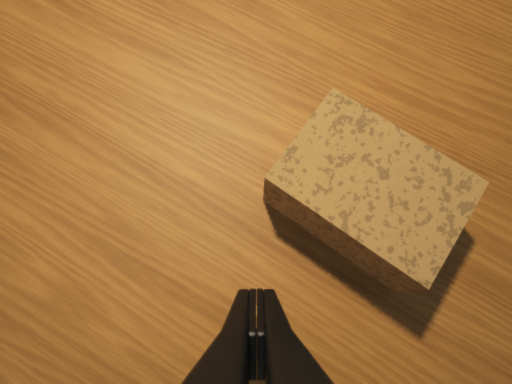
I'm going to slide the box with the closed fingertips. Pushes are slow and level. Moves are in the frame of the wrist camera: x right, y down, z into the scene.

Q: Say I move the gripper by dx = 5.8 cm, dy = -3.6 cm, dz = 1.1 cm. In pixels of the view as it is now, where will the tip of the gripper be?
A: (413, 202)

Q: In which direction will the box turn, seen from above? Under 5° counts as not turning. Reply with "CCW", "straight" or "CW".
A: CCW

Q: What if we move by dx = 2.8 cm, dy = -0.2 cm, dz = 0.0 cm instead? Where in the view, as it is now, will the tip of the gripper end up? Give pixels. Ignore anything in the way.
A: (340, 303)

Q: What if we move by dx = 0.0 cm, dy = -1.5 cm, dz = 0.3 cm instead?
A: (256, 261)

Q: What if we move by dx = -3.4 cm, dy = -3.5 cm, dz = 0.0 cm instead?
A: (154, 206)
